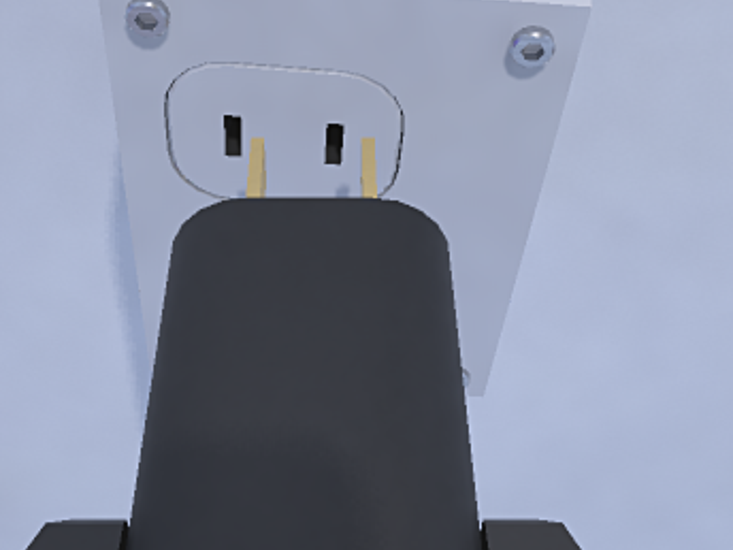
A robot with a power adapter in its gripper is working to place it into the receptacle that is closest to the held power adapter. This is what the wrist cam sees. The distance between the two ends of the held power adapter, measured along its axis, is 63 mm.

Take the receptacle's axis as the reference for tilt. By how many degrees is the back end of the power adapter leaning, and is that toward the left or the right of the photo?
2.8°, toward the right.
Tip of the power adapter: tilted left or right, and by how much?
Left by 2.8°
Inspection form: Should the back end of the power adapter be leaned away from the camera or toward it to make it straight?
The back end should be leaned 7.1° away from the camera.
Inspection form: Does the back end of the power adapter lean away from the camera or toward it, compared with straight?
The back end leans 7.1° toward the camera.
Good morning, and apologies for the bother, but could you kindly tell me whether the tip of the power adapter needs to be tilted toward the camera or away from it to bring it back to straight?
Toward
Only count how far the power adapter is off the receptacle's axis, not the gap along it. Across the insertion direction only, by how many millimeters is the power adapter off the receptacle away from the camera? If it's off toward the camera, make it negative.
-5 mm
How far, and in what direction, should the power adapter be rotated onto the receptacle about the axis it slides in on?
3.0 degrees clockwise
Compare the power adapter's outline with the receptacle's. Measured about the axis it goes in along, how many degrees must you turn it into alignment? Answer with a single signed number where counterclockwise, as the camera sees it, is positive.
-3.0 degrees
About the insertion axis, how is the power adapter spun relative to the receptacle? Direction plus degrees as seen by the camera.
CCW 3.0°
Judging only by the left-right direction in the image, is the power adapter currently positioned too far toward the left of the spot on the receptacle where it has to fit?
No
